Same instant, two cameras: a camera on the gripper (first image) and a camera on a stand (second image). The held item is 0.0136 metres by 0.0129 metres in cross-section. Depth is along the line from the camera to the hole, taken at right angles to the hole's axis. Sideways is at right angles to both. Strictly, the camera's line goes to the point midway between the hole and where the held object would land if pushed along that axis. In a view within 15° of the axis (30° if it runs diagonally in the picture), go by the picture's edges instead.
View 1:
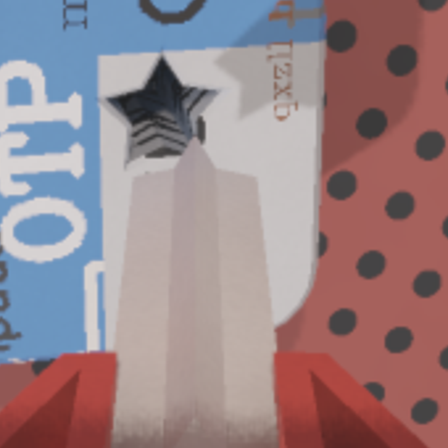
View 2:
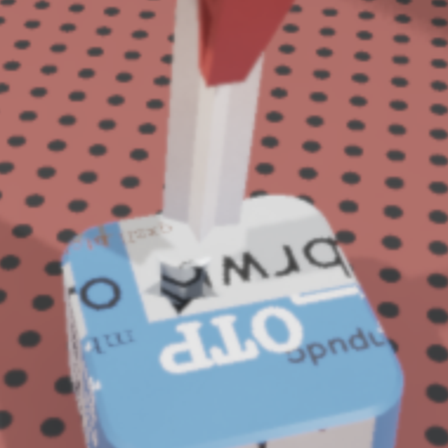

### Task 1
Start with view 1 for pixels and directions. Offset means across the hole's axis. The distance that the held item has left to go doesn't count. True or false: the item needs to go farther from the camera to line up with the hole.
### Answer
False
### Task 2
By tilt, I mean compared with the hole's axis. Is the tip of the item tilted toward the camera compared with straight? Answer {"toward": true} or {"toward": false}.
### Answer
{"toward": false}
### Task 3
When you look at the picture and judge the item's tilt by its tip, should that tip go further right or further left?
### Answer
The tip should go further left.
